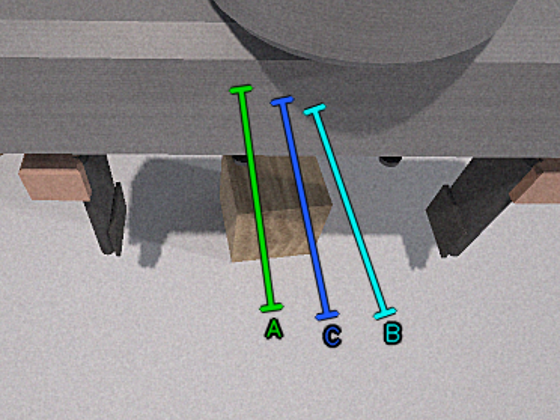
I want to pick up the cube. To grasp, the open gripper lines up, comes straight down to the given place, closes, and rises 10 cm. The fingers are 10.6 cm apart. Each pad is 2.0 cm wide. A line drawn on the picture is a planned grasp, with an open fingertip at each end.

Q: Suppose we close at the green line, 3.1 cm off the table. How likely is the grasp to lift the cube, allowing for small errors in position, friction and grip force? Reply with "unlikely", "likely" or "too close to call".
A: likely
